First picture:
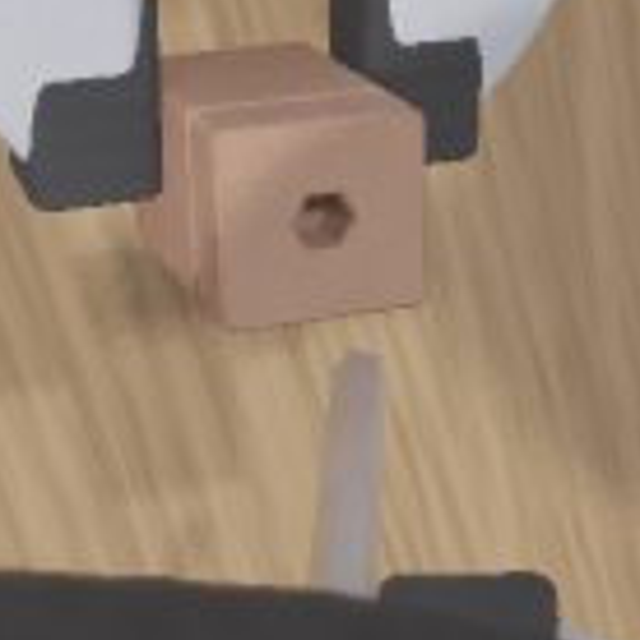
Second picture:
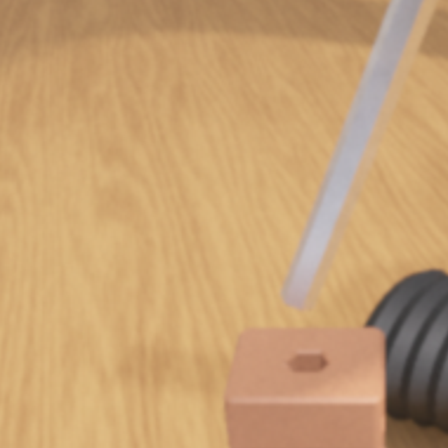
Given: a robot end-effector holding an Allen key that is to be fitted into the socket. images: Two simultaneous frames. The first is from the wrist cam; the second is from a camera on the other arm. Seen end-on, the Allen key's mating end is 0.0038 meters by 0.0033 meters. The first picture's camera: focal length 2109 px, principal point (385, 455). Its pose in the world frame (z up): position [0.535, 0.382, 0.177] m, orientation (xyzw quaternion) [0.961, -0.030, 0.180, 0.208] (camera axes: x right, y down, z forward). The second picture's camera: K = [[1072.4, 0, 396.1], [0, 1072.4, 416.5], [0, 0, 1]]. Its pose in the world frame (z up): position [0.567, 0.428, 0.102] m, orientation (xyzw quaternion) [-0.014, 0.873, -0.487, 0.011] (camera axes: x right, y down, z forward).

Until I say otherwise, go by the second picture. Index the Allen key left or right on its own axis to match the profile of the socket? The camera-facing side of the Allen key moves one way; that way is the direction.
right
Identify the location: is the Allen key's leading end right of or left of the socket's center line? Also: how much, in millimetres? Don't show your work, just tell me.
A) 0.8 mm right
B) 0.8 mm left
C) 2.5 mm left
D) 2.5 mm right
B
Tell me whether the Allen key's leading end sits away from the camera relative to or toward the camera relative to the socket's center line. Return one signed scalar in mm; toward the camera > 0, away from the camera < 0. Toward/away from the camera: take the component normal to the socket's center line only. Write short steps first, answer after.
The second picture: tip at (296, 302), socket at (307, 360)
The first picture: tip at (360, 373), socket at (324, 223)
Let g be the gap along the axis, d the offset away from the second picture's camera, and s the offset to the right in the second picture
s ≈ -0.8 mm
In the second picture it looks 6.0 mm out along the axis: 0.87 g + 0.5 d = 6.0
In the first picture it looks 6.3 mm across the axis (down is positive): 0.64 d + 0.77 s = 6.3
Solving: g = 0.7 mm, d = 10.8 mm
So: -10.8
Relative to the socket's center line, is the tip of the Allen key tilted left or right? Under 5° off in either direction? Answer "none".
left
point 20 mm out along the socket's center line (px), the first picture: (440, 318)
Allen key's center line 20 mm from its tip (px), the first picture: (349, 498)
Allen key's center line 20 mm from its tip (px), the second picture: (366, 123)
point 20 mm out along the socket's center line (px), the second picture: (296, 155)
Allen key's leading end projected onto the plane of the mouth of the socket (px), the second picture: (296, 309)
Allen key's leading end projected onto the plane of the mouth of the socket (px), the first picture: (356, 369)
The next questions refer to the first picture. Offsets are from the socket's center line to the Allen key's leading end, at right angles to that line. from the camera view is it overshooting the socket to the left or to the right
to the right
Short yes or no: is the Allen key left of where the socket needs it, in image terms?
No
